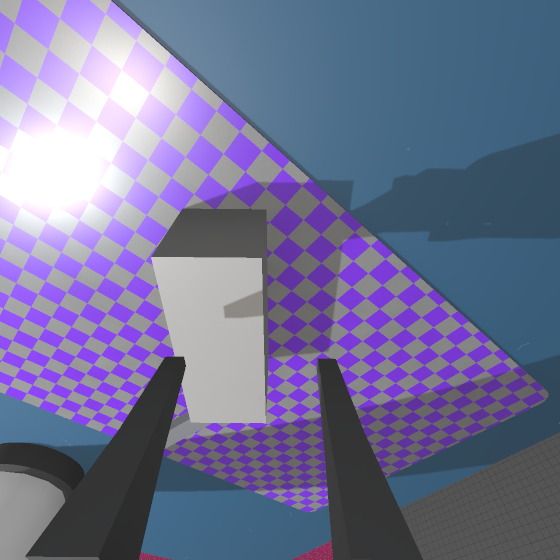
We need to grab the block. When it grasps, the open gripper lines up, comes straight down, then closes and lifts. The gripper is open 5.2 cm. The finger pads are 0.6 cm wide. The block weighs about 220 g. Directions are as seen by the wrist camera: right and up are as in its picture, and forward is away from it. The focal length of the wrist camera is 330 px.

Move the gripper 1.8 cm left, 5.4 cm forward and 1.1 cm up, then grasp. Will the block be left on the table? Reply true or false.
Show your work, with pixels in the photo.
Open fingertips: (180, 316) and (273, 318)
Their height above the table: 2.3 cm
Way in: clear.
The fingers overlap it by 2.8 cm from their tips.
Width at the pads: 4.3 cm
Once gripped, the pads press on it head-on.
Weight: about 220 g
Center of mass: (226, 321), 0.2 cm horizontally from the middle of where it's gripped
The pads can hold that.
Answer: false

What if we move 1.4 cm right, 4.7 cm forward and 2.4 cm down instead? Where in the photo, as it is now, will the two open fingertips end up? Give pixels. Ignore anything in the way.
(235, 384) and (333, 385)

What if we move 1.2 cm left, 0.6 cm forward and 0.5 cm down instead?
(159, 369) and (285, 370)

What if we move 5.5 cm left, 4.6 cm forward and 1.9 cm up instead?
(107, 303) and (205, 304)

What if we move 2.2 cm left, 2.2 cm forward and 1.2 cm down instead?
(151, 375) and (264, 376)
